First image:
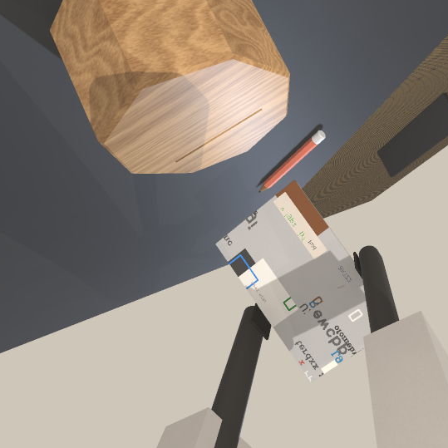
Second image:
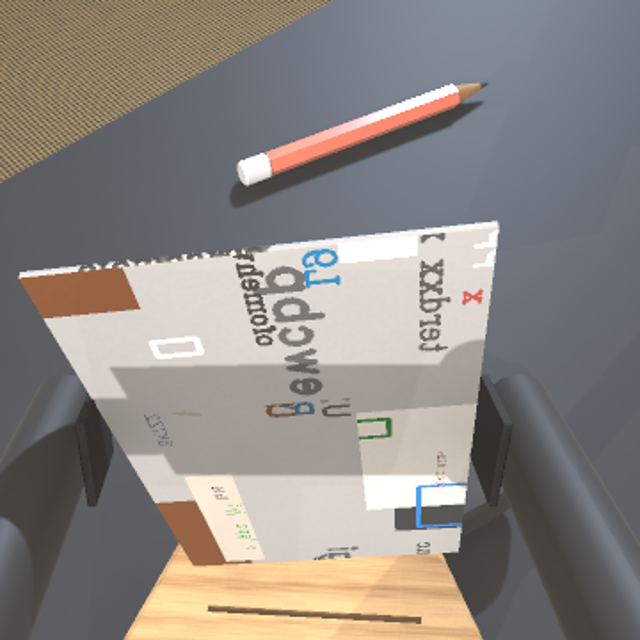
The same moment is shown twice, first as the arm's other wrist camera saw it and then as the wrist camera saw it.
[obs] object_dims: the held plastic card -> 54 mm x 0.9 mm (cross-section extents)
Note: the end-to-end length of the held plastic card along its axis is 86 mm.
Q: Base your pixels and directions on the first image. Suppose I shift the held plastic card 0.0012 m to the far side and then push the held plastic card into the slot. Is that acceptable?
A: No. Tilt the held plastic card's back end 9.2 degrees left, pivoting on its tip. Twist it 3.3 degrees clockwise, as seen from its back end. Then make that move, and push it straight in.
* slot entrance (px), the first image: [217, 136]
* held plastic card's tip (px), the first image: [254, 212]
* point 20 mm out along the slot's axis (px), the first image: [233, 169]
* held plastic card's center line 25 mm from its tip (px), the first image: [282, 252]
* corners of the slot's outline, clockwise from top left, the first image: [175, 161], [260, 109], [261, 110], [177, 161]
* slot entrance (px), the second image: [314, 614]
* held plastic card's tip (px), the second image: [323, 557]
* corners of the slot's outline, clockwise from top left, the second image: [210, 605], [418, 617], [419, 623], [209, 611]
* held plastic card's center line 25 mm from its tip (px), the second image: [309, 501]
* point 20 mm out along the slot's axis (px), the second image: [317, 590]
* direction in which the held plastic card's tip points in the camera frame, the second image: [0.15, 0.52, 0.84]
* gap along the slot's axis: 0.0457 m
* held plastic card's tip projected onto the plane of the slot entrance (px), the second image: [313, 618]
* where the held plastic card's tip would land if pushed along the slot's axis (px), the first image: [216, 135]
